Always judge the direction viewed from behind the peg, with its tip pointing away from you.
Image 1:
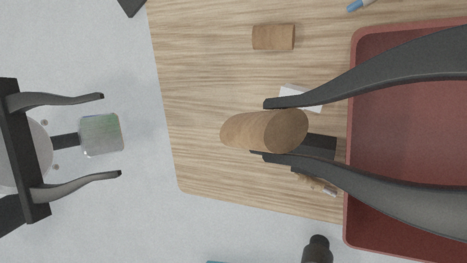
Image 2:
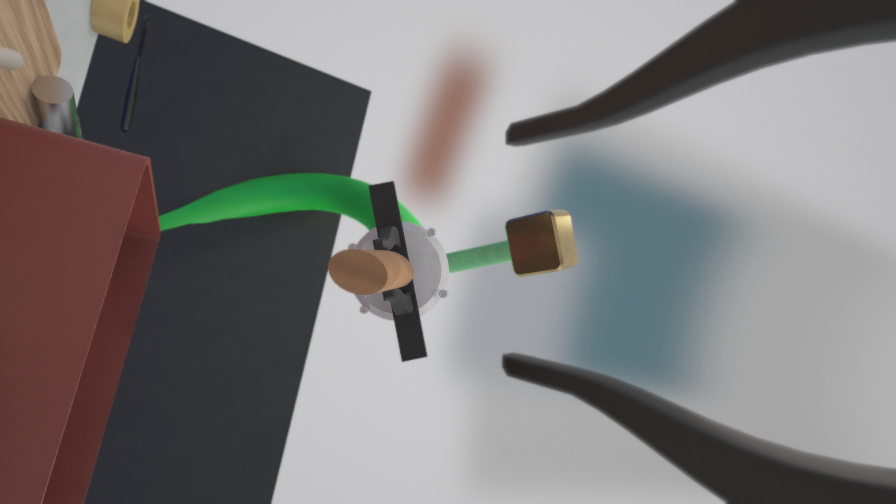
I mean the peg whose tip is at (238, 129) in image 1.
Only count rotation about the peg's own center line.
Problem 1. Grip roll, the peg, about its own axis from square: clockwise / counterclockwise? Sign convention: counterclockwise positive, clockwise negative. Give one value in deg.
+27
